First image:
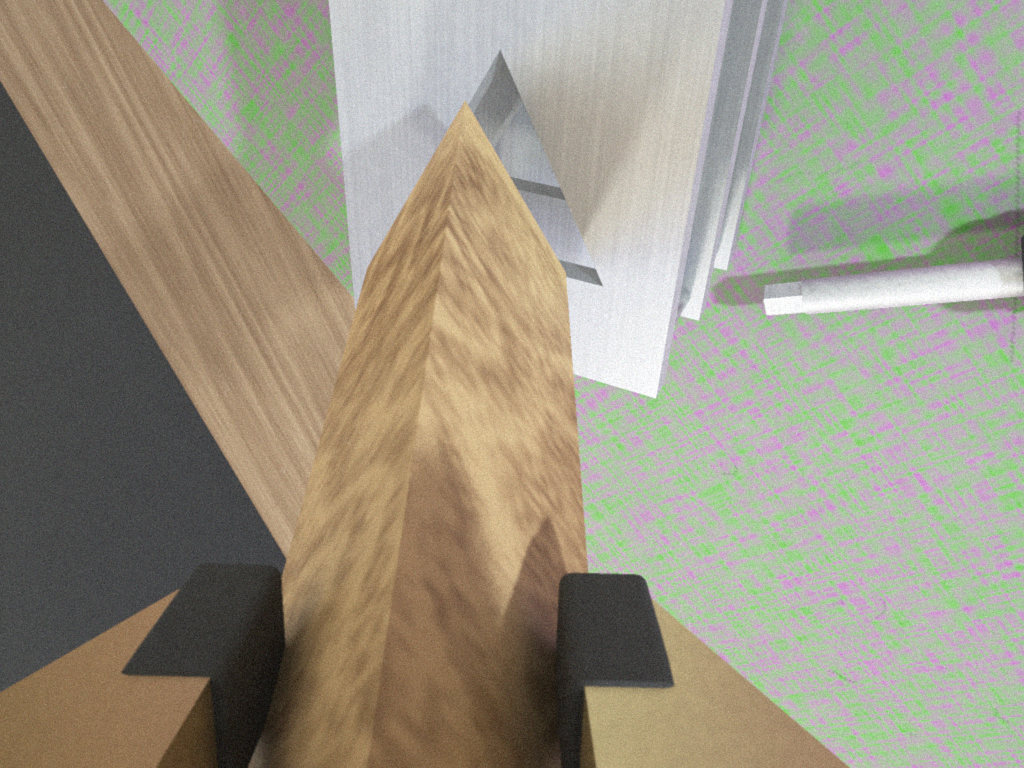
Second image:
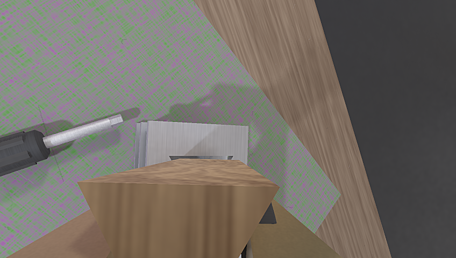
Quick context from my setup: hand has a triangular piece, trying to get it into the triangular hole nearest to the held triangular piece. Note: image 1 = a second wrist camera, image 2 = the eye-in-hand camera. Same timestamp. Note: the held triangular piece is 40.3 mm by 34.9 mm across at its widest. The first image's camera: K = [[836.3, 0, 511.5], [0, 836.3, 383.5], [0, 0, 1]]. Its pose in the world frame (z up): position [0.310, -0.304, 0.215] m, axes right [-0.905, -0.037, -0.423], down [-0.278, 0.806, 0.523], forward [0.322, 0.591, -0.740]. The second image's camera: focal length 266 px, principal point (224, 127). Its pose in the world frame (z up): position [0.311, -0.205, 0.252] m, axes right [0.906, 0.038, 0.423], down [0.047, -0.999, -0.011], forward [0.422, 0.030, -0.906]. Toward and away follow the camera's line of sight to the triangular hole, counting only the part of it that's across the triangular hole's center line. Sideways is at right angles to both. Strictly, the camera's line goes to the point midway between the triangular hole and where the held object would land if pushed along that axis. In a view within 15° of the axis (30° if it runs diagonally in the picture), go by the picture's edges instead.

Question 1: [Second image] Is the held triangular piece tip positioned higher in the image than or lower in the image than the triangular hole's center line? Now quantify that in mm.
Higher, 2 mm
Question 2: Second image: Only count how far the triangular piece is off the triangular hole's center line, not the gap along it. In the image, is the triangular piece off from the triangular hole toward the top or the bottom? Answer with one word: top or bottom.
top
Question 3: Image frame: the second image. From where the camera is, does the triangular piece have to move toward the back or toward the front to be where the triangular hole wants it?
front
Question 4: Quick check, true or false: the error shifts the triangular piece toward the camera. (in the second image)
False
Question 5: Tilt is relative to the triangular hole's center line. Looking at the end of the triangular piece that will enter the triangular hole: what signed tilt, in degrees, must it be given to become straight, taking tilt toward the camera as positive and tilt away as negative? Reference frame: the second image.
24°
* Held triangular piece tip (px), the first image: (466, 218)
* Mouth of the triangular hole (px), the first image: (496, 195)
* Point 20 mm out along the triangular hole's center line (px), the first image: (448, 234)
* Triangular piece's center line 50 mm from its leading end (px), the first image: (448, 380)
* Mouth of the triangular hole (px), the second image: (202, 175)
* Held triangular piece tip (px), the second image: (209, 176)
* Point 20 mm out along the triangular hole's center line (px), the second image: (212, 180)
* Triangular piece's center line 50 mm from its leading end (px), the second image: (204, 186)
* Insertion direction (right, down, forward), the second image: [-0.42, 0.01, 0.91]
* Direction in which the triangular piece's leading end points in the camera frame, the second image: [-0.01, 0.08, 1.00]
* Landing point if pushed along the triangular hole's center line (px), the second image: (203, 174)
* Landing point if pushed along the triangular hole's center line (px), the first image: (489, 199)
